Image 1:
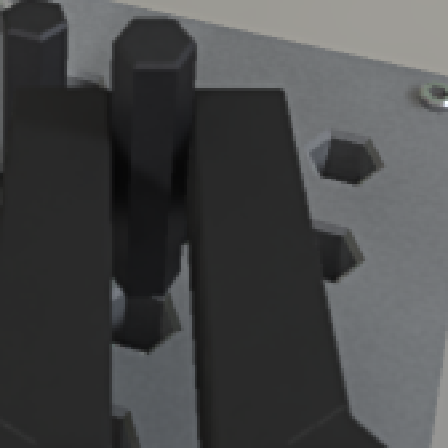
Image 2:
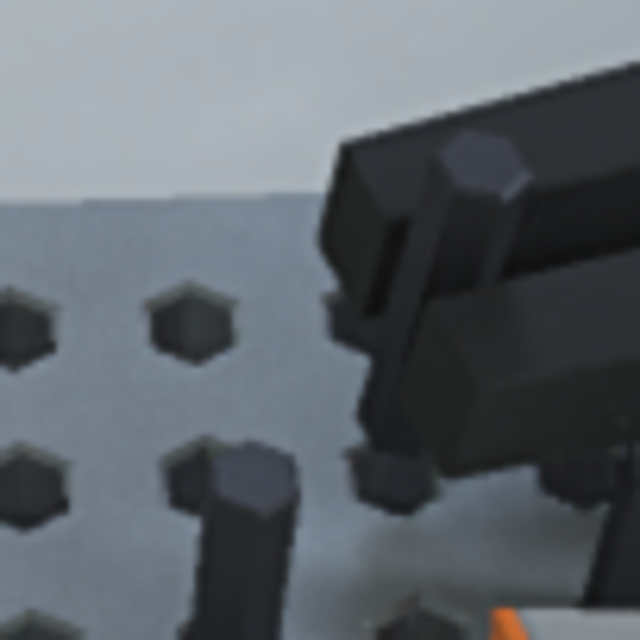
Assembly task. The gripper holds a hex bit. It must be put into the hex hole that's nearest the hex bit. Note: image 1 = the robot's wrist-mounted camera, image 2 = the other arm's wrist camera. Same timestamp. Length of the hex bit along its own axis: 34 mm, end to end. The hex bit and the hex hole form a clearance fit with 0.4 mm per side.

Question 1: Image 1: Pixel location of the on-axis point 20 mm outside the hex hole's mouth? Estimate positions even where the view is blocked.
[148, 188]
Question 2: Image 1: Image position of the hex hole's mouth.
[136, 316]
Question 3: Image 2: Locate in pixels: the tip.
[398, 427]
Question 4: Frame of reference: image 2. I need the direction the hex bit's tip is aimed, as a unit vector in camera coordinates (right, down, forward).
[-0.08, 0.58, 0.81]
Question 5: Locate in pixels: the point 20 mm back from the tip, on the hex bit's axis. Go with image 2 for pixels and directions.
[445, 280]
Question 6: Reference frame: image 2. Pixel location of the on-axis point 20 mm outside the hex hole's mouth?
[426, 330]
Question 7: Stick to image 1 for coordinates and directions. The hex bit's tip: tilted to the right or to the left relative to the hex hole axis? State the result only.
Right
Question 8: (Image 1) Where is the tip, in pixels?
[144, 274]
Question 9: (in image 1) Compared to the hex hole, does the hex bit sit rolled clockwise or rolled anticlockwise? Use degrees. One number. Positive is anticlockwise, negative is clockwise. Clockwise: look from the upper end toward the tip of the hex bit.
+17
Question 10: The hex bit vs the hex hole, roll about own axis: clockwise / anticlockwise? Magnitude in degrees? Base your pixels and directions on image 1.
17° anticlockwise
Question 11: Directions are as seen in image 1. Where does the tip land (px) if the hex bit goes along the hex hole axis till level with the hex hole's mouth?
[140, 313]
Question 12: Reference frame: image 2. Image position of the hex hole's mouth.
[397, 474]
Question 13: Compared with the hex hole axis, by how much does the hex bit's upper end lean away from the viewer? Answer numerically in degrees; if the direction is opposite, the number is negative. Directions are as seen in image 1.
-4
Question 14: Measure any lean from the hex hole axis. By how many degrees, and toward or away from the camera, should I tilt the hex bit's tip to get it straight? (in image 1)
4 degrees, toward the camera.
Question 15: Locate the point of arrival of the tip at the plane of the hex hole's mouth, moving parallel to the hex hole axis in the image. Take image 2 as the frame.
[389, 471]
